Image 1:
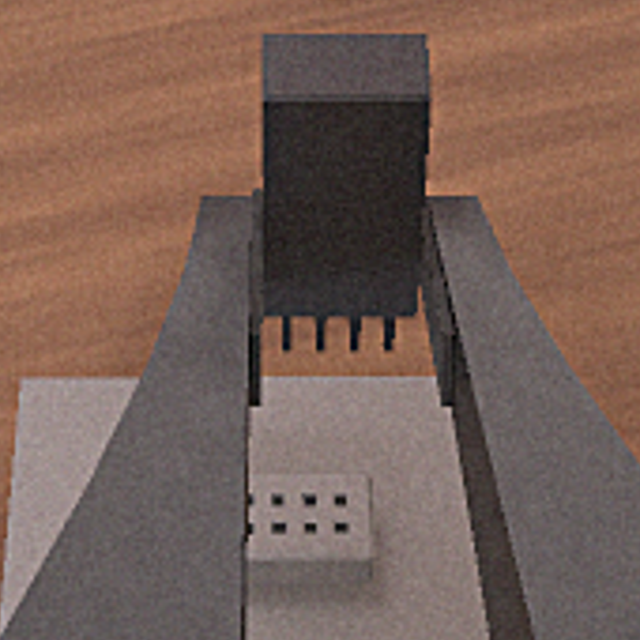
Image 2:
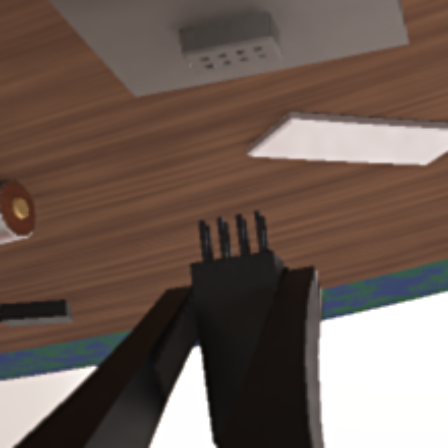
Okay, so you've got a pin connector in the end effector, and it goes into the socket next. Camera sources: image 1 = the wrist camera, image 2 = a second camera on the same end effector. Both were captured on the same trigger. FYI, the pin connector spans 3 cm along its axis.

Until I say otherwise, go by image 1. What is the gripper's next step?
Move the pin connector 3 mm left and 1 mm towards the camera. Then slide it straight in.
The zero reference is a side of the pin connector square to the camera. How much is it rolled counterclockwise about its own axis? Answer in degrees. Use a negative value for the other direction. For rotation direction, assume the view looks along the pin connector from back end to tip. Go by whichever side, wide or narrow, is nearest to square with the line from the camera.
+3
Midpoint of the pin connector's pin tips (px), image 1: (337, 334)
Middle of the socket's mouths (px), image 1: (294, 513)
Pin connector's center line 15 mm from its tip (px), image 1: (341, 207)
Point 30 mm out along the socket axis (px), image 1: (297, 286)
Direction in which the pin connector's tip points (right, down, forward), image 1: [0.00, 0.75, 0.67]
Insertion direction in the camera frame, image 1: [0.00, 0.75, 0.67]
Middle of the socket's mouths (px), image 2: (233, 58)
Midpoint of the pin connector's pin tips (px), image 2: (231, 218)
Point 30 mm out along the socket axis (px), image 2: (258, 267)
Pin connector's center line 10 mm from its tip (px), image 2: (240, 291)
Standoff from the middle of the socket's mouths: 23 mm
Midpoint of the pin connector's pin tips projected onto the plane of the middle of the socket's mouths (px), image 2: (214, 65)
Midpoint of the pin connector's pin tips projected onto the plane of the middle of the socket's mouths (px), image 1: (331, 499)
